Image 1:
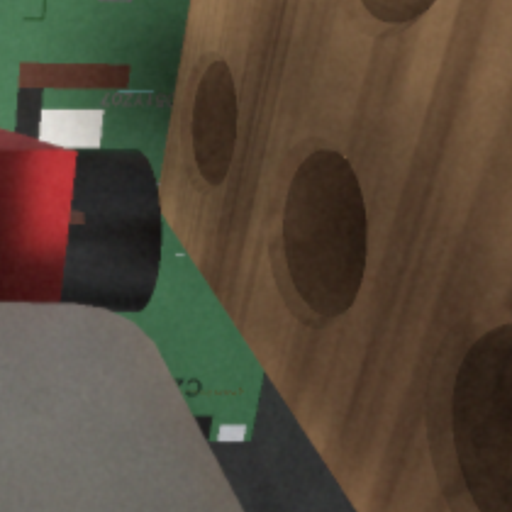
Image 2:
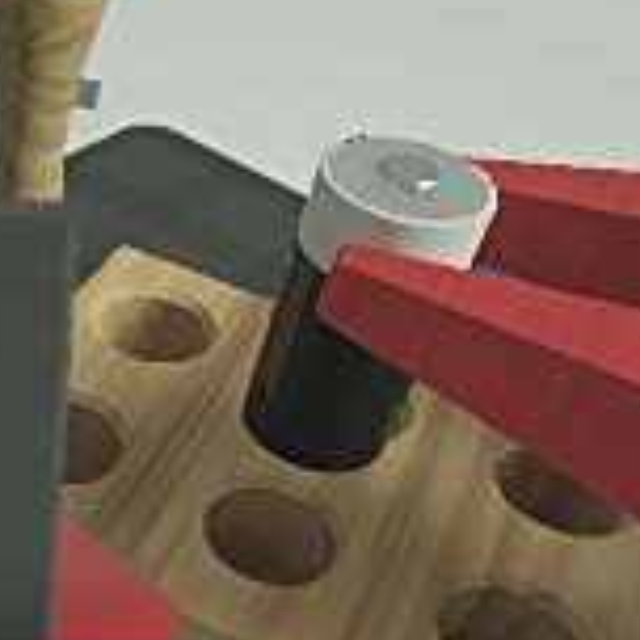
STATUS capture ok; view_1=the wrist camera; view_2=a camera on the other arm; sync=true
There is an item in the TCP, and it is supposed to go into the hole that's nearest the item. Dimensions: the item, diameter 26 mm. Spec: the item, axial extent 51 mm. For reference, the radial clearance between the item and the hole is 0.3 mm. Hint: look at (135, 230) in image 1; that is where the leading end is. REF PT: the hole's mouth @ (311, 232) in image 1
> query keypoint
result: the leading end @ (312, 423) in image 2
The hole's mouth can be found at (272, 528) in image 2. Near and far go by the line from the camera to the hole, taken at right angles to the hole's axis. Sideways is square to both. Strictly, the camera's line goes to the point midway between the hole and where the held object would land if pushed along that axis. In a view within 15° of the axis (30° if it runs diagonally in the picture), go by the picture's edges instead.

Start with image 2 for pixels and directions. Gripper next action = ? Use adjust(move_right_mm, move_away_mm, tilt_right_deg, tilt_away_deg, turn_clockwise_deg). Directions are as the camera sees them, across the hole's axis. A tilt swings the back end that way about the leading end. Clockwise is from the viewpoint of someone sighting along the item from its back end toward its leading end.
adjust(0.0, 0.0, 0, 0, 0)
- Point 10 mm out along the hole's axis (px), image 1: (249, 231)
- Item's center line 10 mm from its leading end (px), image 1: (73, 229)
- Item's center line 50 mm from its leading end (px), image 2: (408, 176)
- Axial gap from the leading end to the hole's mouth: 28.4 mm
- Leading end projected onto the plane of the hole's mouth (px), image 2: (272, 528)
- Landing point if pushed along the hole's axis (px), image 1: (311, 232)
